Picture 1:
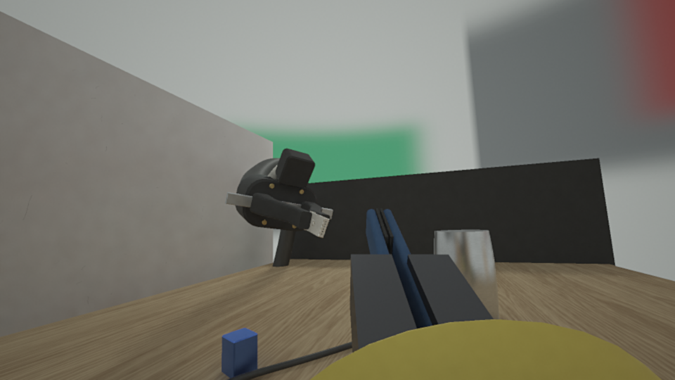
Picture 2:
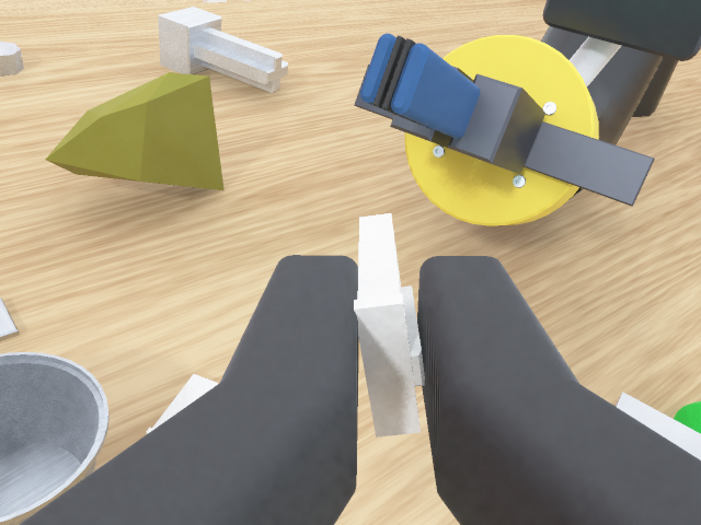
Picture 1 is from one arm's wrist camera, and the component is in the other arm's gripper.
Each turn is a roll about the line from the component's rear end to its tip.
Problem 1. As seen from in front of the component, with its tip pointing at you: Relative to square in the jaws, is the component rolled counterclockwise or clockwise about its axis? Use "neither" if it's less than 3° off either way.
Clockwise
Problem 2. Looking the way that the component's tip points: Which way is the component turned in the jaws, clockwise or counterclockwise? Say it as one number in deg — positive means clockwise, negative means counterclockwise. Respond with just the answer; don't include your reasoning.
-9
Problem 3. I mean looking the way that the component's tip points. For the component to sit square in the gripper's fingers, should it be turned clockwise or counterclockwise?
Clockwise
